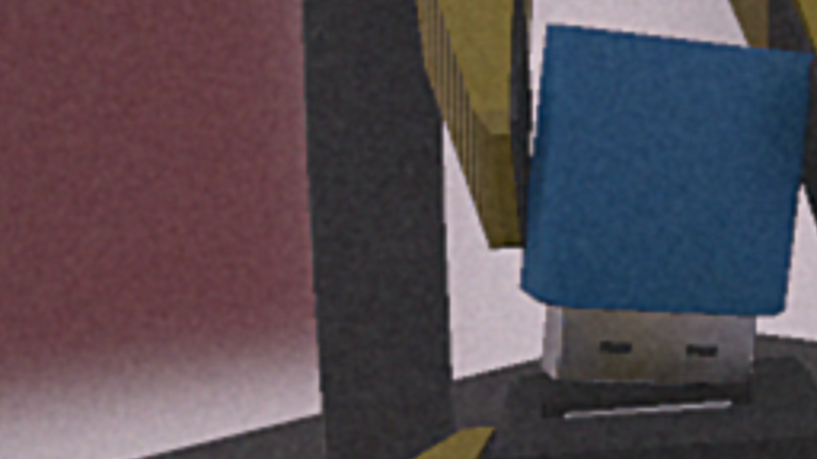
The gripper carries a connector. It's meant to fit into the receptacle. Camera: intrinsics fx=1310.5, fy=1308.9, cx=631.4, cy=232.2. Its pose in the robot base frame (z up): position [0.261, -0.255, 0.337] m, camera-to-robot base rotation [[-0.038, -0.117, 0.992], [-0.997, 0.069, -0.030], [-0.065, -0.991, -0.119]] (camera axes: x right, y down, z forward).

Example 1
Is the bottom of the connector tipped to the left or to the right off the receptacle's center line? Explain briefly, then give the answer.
Bottom at (645, 376)
30 mm back along its center line: (675, 106)
If it were straight, that would be at (628, 105)
The difference has a component of 47.0 px to the right
At about 9.25 px/mm, that's 47.0 / 9.25 = 5.1 mm
Its tail end leans asin(5.1 / 30) = 10° that way, so its bottom points to the left
Final answer: Left

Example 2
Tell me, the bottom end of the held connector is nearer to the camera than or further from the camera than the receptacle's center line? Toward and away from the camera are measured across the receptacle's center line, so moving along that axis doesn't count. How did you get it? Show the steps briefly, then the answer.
Bottom at (645, 376), receptacle at (647, 403)
Gap along the axis ≈ 2.3 mm
Pushed straight in, it lands at (646, 397)
Its miss has a component of 5.9 px further from the camera
Scale that way ≈ 2.24 px/mm
Offset = 5.9 / 2.24 = 2.6 mm
Final answer: Further

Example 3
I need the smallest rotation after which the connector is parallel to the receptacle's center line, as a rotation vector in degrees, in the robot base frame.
[-10, 0, 0]

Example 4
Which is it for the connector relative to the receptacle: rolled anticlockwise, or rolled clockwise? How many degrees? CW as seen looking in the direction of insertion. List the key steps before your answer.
Across its bottom, its midline runs from (546, 373) to (739, 379)
Matched to the receptacle, that would run from (543, 366) to (747, 386)
So it's rolled about 16° anticlockwise
Final answer: 16° anticlockwise

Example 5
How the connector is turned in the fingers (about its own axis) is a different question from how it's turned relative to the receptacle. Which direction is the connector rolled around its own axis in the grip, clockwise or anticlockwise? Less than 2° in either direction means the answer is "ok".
Anticlockwise

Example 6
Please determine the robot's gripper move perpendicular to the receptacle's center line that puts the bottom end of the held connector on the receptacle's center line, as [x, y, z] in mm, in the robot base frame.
[-2.6, 0.0, 0.0]
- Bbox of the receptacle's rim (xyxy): [540, 388, 757, 418]
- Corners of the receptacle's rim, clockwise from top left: (542, 402), (749, 388), (757, 403), (540, 418)
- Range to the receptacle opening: 14.4 cm
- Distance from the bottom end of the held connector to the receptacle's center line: 2.6 mm
